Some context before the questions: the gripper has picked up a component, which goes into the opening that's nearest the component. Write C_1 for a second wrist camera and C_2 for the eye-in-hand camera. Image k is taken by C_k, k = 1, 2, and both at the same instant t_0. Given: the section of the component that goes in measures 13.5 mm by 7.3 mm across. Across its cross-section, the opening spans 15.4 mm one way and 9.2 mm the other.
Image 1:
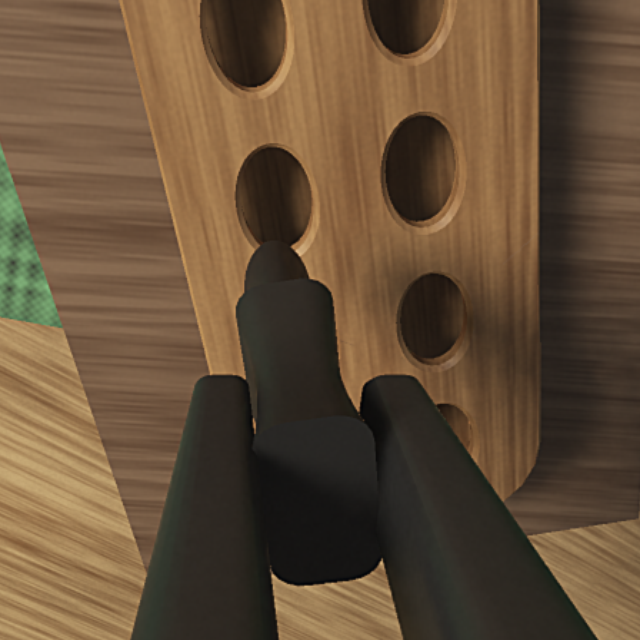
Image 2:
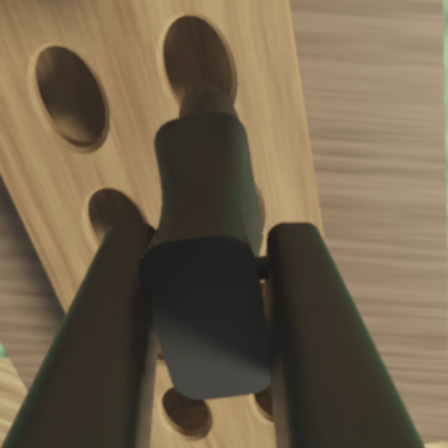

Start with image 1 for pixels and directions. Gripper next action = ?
Turn the component 2.5 deg counterclockwise, as seen from its back end. Shift the component 2 mm right and 1 mm towards the camera. Then push it straight in.

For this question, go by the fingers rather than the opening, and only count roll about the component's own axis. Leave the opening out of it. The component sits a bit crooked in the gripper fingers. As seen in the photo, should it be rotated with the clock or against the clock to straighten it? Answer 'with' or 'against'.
with
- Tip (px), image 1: [277, 291]
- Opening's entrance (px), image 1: [277, 204]
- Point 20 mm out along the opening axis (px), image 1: [295, 282]
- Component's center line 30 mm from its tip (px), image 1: [313, 477]
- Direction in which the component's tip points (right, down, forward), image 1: [0.00, -0.54, 0.84]
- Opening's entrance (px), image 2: [197, 73]
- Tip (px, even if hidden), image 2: [211, 134]
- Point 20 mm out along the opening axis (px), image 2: [195, 144]
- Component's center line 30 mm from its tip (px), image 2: [210, 299]
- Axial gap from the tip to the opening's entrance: 20 mm
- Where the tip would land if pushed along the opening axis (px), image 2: [211, 64]
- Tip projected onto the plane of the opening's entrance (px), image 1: [262, 213]
